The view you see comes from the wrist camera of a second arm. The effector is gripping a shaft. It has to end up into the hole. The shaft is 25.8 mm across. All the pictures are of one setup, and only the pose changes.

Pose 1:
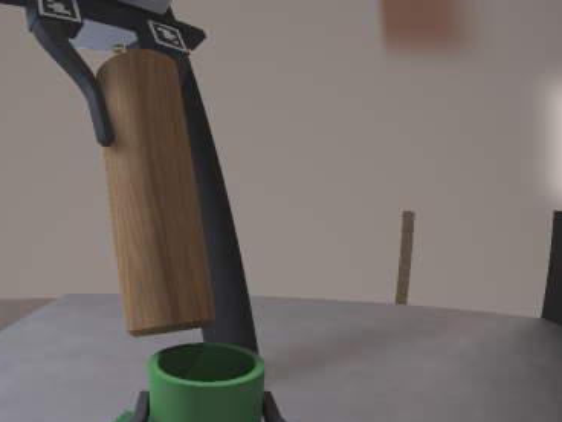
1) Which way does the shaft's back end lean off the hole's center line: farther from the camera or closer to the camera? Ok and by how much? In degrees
Farther, 16°
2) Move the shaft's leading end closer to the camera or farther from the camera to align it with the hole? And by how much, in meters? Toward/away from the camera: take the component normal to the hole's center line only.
Closer, 0.0103 m
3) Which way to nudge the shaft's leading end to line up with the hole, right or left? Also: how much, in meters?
Right, 0.0096 m
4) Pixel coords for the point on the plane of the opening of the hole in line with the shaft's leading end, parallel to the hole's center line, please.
(172, 348)

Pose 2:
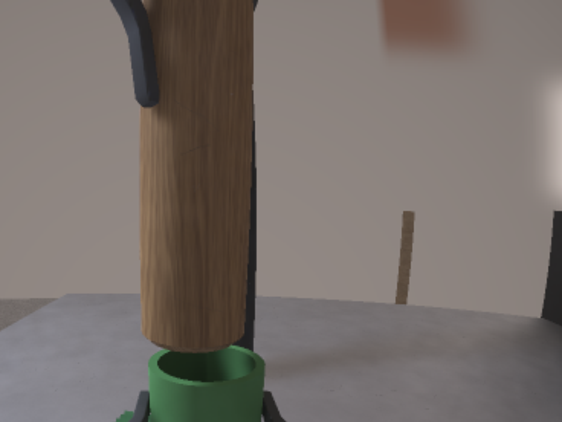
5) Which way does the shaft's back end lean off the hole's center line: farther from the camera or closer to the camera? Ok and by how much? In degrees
Closer, 1°
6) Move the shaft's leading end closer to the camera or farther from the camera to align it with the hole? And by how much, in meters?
Farther, 0.0037 m
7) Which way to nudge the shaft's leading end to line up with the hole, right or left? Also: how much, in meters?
Right, 0.0037 m
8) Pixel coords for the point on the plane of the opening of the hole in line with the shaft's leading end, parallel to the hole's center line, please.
(192, 366)
